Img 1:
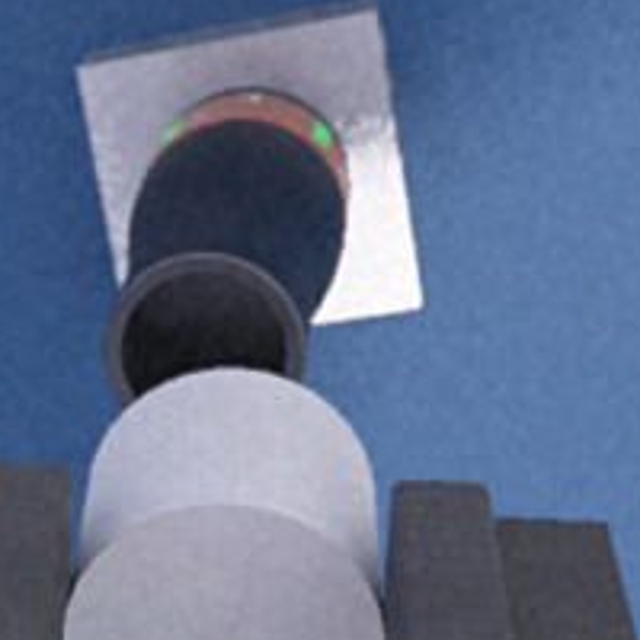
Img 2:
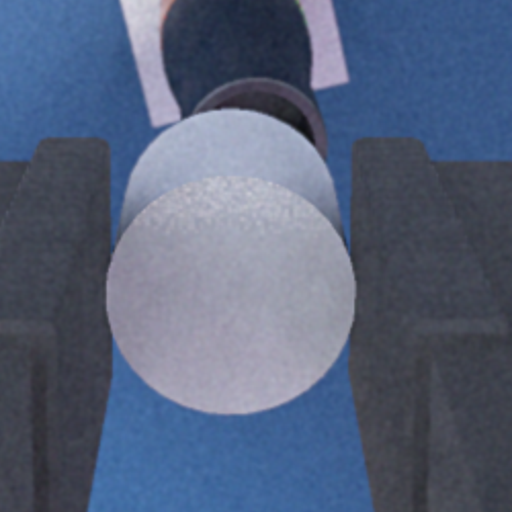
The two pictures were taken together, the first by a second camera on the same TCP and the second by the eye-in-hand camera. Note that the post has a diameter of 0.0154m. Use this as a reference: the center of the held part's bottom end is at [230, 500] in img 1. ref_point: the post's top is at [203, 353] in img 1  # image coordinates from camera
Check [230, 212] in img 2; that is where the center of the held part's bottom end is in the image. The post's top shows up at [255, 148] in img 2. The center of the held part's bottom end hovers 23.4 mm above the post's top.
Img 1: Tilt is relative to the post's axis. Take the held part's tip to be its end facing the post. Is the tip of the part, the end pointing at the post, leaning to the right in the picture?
No
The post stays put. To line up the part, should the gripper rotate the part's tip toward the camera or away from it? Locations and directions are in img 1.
Rotate the tip 4° away from the camera.
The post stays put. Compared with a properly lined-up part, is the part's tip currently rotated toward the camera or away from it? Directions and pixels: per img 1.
The tip is rotated 4° toward the camera.
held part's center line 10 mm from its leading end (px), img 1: [226, 568]
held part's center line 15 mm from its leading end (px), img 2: [230, 271]
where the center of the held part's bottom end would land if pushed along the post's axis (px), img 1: [252, 392]
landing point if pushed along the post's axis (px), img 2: [218, 123]
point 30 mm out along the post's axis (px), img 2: [279, 272]
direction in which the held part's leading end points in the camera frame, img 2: [0.00, -0.16, 0.99]
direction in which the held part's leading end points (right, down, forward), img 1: [0.12, -0.49, 0.87]
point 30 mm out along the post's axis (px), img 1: [165, 490]
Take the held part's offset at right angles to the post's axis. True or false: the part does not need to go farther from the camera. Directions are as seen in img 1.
True
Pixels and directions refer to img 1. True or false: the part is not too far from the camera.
False
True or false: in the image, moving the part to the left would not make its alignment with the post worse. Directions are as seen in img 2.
False
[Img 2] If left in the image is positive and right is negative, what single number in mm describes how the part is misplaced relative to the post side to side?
+3 mm
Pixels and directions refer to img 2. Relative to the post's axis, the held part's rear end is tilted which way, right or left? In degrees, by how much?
2 deg left
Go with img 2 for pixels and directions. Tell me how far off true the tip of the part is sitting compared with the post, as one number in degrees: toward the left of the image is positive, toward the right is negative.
-2°
